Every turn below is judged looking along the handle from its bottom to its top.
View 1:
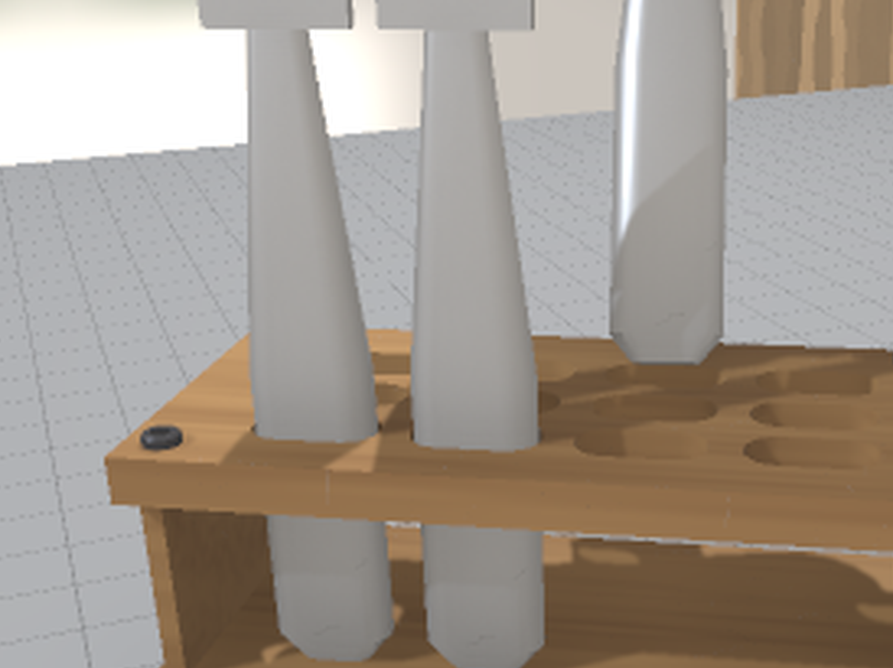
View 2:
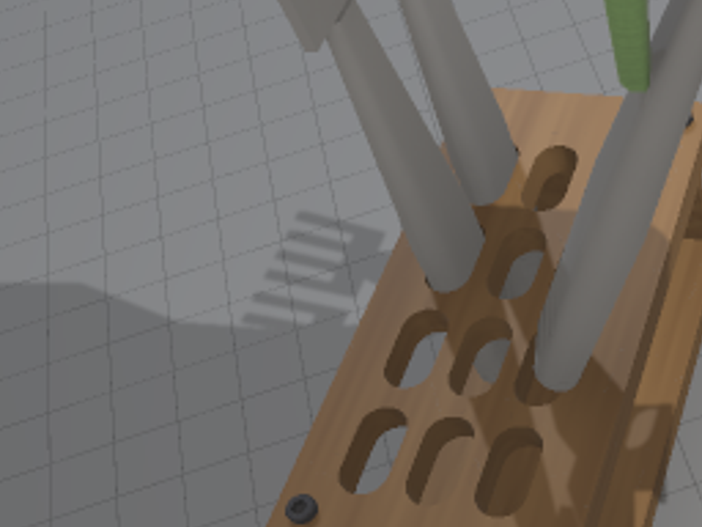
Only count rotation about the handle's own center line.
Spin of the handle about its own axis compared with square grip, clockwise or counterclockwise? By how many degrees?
1° counterclockwise
